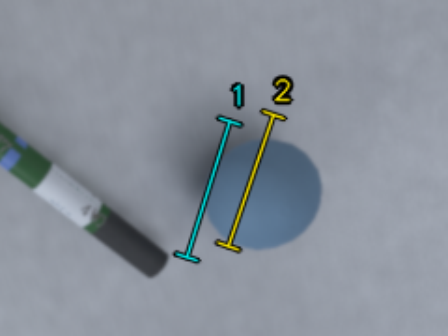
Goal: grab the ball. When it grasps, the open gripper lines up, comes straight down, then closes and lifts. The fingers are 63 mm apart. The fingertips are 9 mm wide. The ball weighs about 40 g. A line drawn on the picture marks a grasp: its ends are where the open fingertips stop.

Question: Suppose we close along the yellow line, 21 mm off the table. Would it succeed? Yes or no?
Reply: Yes
